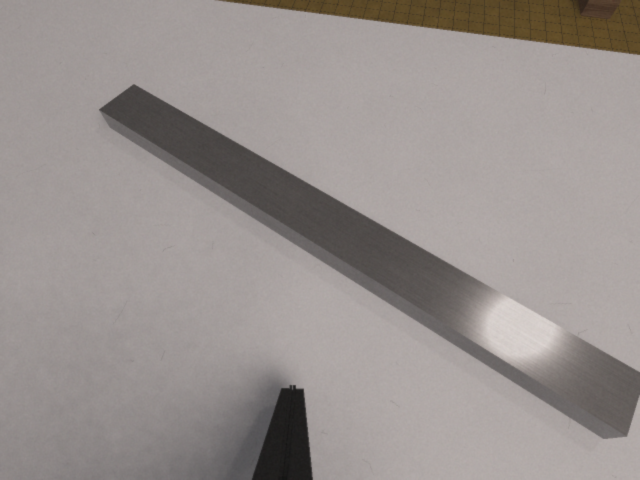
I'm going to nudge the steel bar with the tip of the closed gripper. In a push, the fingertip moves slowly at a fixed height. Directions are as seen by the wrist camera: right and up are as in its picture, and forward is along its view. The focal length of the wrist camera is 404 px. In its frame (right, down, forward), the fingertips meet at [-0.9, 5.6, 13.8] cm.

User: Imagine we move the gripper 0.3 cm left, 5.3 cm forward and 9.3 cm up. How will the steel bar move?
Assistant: It slides, and turns clockwise by about 15° (seen from above).

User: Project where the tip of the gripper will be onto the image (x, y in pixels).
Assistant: [295, 160]
